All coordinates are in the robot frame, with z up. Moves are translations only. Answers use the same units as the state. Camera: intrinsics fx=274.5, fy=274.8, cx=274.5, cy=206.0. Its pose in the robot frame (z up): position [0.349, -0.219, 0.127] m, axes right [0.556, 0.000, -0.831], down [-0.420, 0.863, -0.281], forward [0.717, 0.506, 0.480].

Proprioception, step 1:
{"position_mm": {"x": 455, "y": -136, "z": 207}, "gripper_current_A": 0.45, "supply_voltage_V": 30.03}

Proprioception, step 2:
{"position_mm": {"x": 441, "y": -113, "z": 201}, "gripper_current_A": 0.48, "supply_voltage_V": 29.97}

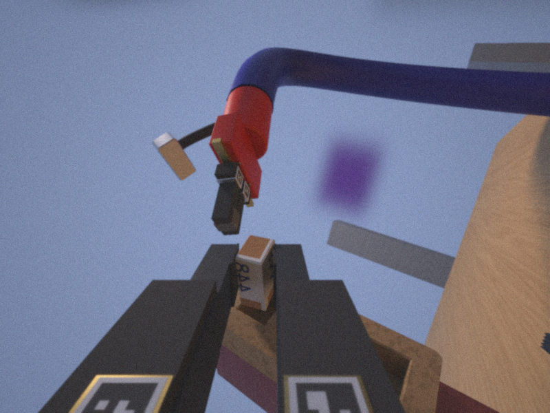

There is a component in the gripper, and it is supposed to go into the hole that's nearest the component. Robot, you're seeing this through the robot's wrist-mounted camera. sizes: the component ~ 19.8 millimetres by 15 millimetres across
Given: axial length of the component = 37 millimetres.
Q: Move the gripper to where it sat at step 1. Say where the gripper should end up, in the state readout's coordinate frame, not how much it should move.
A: {"x": 455, "y": -136, "z": 207}
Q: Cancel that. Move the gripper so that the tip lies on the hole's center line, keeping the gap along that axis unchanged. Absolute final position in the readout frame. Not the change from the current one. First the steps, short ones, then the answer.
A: Now at {"x": 441, "y": -113, "z": 201}
Move by {"x": 0, "y": 0, "z": -3}
x: 441 + 0 = 441
y: -113 + 0 = -113
z: 201 - 3 = 198
So: {"x": 441, "y": -113, "z": 198}
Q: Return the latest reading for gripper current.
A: 0.48 A
